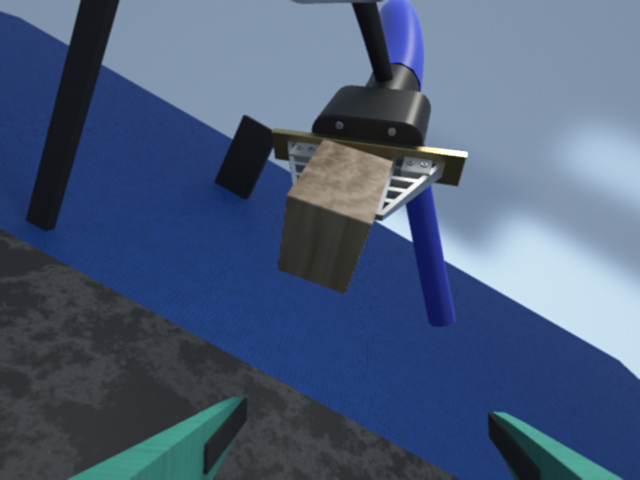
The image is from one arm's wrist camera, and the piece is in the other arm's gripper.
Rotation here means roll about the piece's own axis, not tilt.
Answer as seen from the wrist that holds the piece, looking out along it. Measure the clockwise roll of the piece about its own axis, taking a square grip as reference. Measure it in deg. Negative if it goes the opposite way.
-11.3
